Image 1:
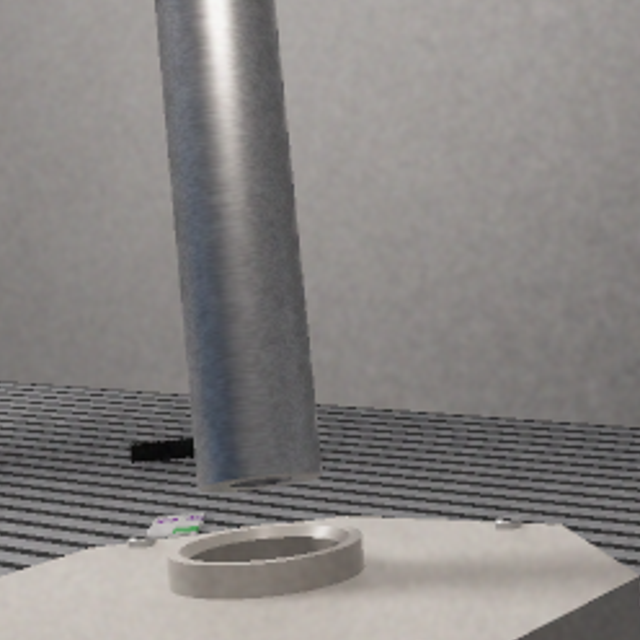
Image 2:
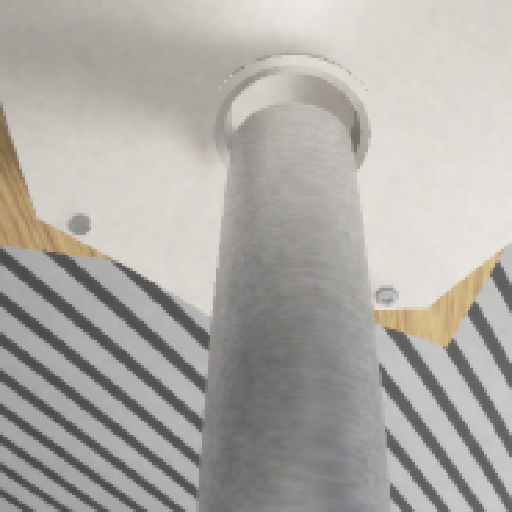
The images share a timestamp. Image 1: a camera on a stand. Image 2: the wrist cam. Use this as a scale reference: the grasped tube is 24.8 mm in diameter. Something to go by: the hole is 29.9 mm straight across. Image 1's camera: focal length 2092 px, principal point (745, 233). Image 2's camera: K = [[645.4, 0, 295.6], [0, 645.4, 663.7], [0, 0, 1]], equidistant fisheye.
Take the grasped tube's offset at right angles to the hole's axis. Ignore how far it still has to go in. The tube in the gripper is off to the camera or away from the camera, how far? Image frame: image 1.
Away from the camera, 1 mm.
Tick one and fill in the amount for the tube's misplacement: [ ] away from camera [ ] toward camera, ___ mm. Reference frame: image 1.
Away from camera, 1 mm
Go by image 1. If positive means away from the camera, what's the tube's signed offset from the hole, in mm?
+1 mm
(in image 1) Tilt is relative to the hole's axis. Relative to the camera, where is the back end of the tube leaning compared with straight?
Away from the camera
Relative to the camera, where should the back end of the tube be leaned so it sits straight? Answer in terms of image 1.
Toward the camera
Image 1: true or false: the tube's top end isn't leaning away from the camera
false
